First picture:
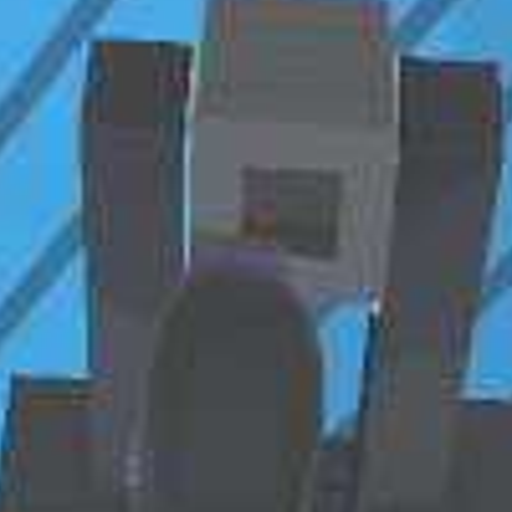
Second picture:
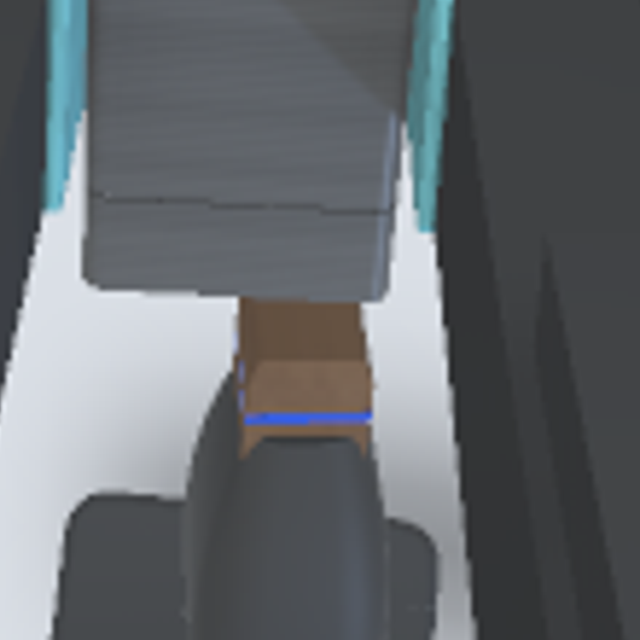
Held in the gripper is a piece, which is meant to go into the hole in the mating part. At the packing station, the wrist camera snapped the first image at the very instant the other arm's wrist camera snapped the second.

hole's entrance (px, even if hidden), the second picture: x=241, y=193
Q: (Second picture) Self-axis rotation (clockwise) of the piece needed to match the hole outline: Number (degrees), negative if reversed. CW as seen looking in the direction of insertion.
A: -6
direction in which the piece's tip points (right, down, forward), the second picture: [0.08, -0.86, -0.51]
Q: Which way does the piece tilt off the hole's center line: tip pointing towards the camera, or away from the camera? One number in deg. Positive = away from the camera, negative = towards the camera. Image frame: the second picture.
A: 0
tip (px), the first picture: x=233, y=269
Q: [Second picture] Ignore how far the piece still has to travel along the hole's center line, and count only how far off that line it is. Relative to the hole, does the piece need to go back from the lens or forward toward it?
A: Forward toward the lens, 1.3 mm.
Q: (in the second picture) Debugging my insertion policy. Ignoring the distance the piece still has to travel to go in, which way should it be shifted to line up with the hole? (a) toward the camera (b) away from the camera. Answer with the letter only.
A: a
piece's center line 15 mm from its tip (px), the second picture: x=291, y=486
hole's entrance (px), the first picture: x=290, y=214
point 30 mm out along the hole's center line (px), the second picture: x=220, y=531
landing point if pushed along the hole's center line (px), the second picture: x=318, y=184
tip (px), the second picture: x=306, y=323
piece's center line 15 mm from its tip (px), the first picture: x=229, y=372
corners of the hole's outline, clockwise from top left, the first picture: x=243, y=167, x=343, y=173, x=336, y=259, x=239, y=254
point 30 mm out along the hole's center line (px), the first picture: x=286, y=413
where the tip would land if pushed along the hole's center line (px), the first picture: x=238, y=199
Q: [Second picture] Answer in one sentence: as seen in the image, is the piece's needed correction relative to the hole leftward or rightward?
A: Its needed correction is leftward.
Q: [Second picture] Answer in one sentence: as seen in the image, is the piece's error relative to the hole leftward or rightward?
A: Its error is rightward.
